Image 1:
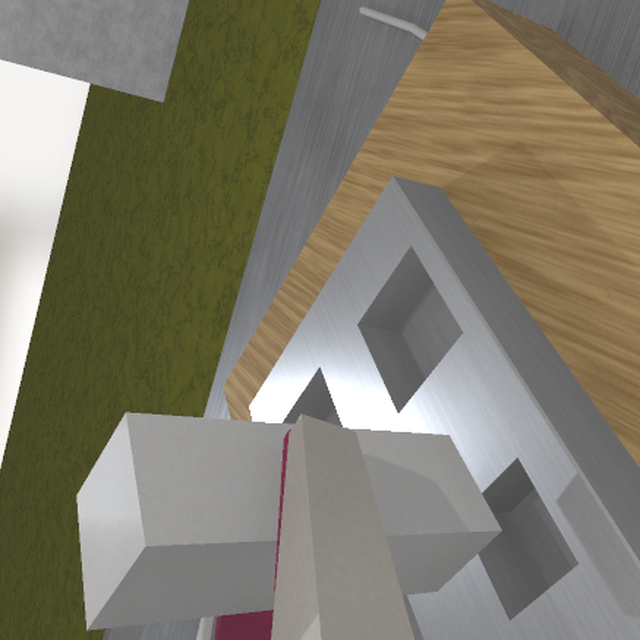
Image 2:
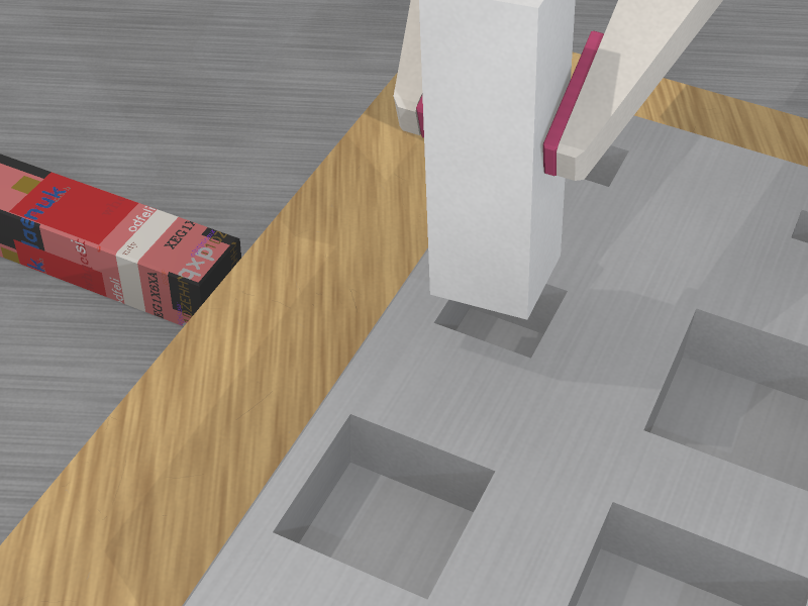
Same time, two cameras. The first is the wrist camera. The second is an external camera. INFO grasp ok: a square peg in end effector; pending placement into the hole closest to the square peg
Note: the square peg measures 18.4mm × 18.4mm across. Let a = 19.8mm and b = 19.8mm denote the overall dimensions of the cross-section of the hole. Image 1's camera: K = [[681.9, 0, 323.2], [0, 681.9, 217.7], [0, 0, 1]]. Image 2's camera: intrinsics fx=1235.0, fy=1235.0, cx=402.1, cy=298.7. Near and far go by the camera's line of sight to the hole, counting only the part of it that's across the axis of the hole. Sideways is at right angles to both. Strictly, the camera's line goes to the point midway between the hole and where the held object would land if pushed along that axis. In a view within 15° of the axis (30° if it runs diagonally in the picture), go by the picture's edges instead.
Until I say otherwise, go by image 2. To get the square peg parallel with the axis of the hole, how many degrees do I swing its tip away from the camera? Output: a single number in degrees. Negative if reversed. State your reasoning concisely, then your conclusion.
Tip at (496, 274)
50 mm back along its center line: (499, 32)
If it were straight, that would be at (523, 40)
The difference has a component of 6.7 px away from the camera
At about 3.63 px/mm, that's 6.7 / 3.63 = 1.8 mm
Its back end leans asin(1.8 / 50) = 2° that way, so its tip points toward the camera
Answer: 2
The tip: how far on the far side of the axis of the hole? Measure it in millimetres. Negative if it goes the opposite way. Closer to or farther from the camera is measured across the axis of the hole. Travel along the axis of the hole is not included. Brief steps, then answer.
Image 2: tip at (496, 274), hole at (501, 306)
Image 1: tip at (443, 511), hole at (513, 537)
Let g be the gap along the axis, d the offset away from image 2's camera, and s the offset to the right in image 2
s ≈ -1.7 mm
In image 2 it looks 5.6 mm out along the axis: 0.7 g + 0.71 d = 5.6
In image 1 it looks 11.1 mm out along the axis: 0.69 g - 0.49 d + 0.53 s = 11.1
Solving: g = 13.5 mm, d = -5.4 mm
Answer: -5.4
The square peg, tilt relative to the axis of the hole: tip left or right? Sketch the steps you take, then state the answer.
Tip at (496, 274)
50 mm back along its center line: (499, 32)
If it were straight, that would be at (523, 40)
The difference has a component of 25.8 px left
At about 6.53 px/mm, that's 25.8 / 6.53 = 4.0 mm
Its back end leans asin(4.0 / 50) = 5° that way, so its tip points right
Answer: right
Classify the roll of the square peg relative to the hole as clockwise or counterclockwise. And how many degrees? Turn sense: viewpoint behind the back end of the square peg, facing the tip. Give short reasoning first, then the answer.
Across its tip, its midline runs from (449, 263) to (544, 286)
Matched to the hole, that would run from (449, 261) to (543, 287)
So it's rolled about 2° counterclockwise
Answer: 2 degrees counterclockwise
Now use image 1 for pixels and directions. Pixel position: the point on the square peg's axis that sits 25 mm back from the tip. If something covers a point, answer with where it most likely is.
(330, 513)
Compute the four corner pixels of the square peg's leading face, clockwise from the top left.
(449, 435), (502, 530), (437, 591), (394, 495)
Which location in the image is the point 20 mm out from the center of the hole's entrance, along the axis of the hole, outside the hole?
(428, 545)
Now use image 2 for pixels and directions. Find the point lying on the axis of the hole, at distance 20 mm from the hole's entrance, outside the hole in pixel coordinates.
(511, 229)
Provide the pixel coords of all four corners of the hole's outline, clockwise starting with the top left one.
(474, 259), (567, 291), (531, 358), (433, 322)
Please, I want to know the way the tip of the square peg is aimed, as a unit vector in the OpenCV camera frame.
[0.04, 0.74, 0.68]
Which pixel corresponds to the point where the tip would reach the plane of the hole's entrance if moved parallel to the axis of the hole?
(490, 325)
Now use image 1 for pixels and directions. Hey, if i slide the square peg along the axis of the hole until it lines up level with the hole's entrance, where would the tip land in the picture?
(498, 507)
